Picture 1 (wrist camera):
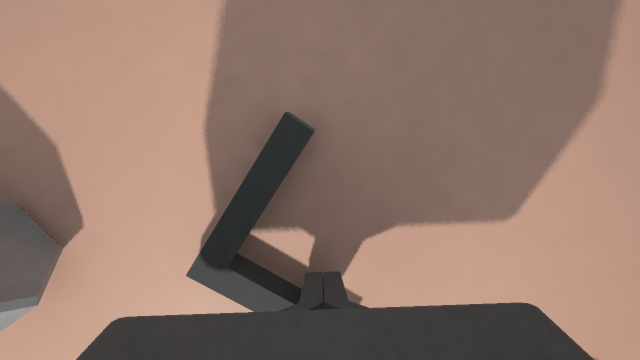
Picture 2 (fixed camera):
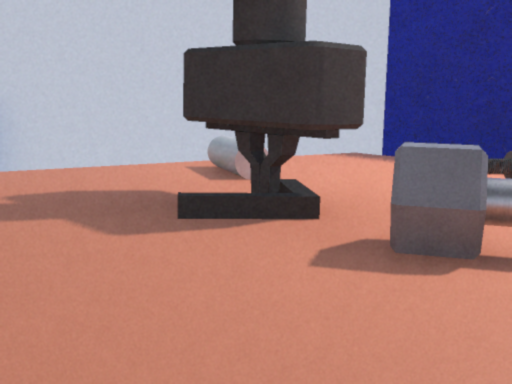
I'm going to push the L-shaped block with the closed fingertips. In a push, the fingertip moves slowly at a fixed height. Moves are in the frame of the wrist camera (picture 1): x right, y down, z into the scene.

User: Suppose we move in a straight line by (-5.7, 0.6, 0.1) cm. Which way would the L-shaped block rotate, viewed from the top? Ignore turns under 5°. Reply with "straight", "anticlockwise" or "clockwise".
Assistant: clockwise

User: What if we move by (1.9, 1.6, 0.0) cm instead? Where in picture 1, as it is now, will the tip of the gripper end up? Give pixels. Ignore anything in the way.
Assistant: (359, 312)

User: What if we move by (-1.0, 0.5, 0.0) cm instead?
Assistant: (303, 291)
